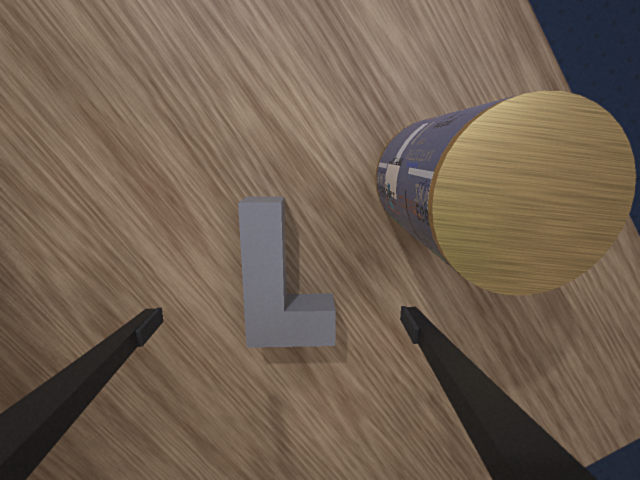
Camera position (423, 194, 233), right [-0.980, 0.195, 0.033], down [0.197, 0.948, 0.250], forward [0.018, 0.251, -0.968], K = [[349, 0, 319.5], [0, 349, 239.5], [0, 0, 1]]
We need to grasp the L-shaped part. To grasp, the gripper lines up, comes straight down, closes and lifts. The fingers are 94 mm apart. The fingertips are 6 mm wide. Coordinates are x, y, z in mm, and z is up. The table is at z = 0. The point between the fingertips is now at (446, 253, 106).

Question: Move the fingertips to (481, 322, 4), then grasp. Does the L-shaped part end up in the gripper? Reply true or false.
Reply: false

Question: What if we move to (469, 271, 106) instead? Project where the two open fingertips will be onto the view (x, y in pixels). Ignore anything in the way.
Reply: (122, 362) and (352, 360)

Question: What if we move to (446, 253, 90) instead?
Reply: (177, 298) and (391, 297)

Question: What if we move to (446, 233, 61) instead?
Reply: (186, 236) and (372, 236)

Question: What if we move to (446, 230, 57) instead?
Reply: (186, 229) and (370, 229)

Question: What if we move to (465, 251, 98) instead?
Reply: (123, 310) and (350, 309)

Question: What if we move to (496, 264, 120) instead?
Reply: (21, 385) and (281, 382)

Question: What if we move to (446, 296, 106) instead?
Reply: (194, 404) and (413, 400)

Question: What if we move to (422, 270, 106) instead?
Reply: (234, 338) and (463, 336)
